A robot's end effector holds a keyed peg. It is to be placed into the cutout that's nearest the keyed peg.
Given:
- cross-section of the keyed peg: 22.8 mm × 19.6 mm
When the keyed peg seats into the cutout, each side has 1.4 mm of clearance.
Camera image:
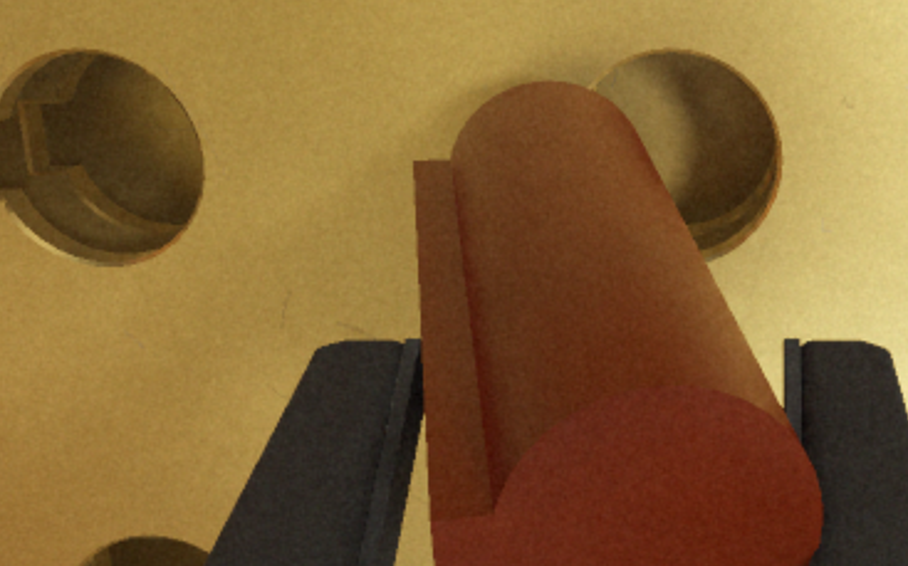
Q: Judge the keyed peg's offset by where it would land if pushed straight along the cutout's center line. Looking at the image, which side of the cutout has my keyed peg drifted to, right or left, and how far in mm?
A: Left, 11.6 mm
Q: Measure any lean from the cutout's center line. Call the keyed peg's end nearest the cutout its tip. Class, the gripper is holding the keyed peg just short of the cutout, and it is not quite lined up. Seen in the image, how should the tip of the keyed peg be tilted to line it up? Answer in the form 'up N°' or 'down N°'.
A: down 8°
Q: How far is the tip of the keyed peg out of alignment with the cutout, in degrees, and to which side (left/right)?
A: 13 degrees, left
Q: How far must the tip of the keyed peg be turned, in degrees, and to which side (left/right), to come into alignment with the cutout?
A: 13 degrees, right
